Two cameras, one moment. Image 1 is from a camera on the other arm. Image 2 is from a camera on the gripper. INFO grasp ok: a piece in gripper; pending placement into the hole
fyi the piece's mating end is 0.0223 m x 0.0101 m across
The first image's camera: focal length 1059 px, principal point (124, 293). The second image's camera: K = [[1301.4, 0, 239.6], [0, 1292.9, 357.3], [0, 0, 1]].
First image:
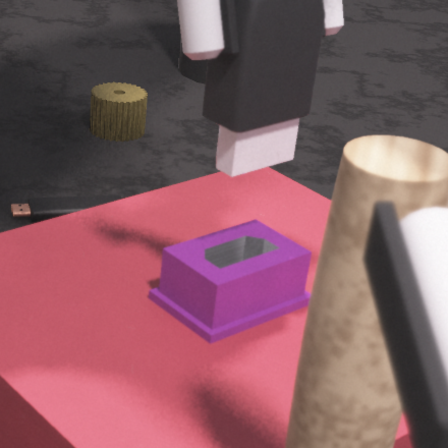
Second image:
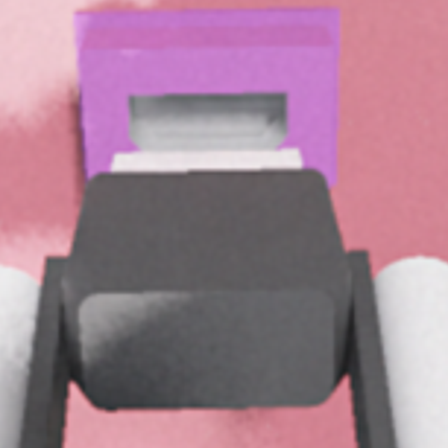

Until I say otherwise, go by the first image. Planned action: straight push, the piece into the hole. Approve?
Yes. It's lined up and straight, so push it straight in.
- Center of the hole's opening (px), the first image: (237, 250)
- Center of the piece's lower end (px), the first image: (249, 161)
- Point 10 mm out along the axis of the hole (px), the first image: (242, 218)
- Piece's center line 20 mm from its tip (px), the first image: (259, 90)
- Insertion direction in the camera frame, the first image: [-0.06, 0.85, 0.52]
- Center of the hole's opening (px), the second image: (208, 128)
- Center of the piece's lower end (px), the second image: (208, 190)
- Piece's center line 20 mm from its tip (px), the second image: (208, 249)
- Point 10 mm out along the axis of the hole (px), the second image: (208, 149)
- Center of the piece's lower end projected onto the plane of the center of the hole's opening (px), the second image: (208, 128)
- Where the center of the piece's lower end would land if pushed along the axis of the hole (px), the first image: (237, 250)
